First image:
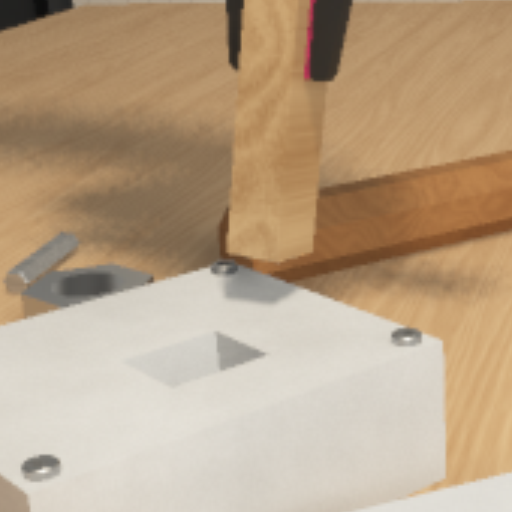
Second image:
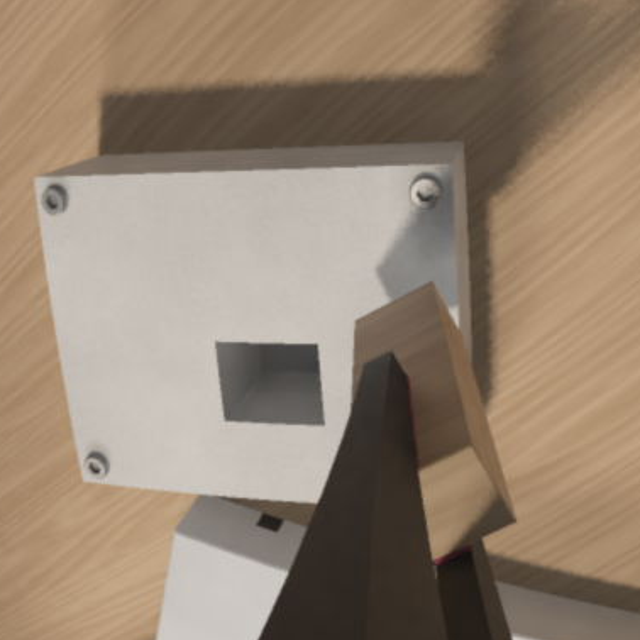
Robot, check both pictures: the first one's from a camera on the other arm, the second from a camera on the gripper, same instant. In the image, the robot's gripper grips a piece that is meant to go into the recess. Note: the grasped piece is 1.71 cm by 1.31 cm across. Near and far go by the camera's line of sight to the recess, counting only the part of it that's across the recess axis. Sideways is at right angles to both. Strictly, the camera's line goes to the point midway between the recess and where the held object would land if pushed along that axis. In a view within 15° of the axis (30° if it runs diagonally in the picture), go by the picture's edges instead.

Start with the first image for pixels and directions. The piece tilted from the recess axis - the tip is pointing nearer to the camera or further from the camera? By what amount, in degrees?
nearer, 6 degrees

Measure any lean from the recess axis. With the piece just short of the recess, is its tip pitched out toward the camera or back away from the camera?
Out toward the camera

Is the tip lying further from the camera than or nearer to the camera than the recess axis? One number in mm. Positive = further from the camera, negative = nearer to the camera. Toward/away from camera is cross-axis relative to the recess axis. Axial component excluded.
33.2

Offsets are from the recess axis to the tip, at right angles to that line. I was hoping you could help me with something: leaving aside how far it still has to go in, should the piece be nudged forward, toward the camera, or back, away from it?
forward

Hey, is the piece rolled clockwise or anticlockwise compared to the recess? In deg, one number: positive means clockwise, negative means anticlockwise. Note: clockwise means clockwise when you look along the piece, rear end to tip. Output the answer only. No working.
-25

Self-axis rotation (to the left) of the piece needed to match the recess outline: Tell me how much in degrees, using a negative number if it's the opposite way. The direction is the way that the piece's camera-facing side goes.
25

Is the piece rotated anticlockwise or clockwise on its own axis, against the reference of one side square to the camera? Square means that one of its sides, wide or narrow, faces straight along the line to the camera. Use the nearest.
clockwise

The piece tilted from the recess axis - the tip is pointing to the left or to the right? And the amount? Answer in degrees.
left, 9 degrees

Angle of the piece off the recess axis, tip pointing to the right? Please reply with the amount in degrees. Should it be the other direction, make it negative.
-9

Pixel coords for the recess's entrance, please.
(194, 357)

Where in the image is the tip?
(270, 253)

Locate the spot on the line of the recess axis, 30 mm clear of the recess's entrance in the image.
(180, 219)

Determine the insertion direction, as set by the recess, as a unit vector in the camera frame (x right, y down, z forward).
[0.04, 0.92, 0.38]

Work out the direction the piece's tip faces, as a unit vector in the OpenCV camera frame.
[-0.10, 0.96, 0.27]

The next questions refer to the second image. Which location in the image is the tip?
(408, 327)

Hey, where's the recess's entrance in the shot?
(269, 384)

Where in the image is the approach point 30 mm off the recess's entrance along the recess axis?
(225, 445)

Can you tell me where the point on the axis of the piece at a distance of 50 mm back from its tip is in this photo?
(424, 445)

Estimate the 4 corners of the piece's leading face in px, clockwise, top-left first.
(354, 319), (432, 280), (462, 335), (386, 373)

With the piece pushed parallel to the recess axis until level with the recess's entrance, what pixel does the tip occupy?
(415, 309)

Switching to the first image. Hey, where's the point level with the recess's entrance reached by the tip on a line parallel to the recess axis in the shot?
(273, 298)
